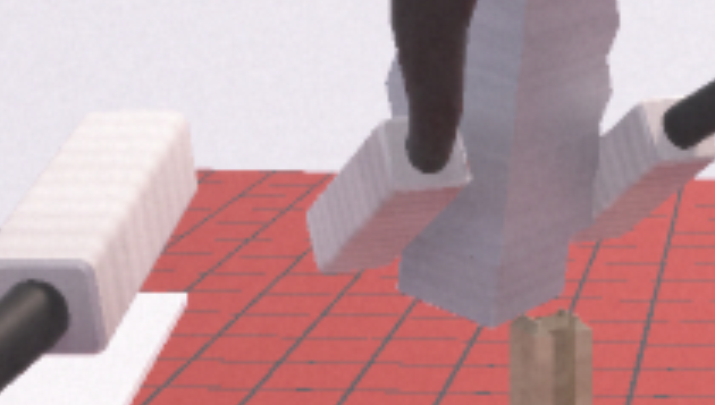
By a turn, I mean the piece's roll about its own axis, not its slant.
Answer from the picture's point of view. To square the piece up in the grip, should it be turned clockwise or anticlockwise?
clockwise
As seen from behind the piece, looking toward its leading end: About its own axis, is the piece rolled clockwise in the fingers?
no
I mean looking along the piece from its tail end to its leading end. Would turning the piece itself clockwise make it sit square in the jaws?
yes
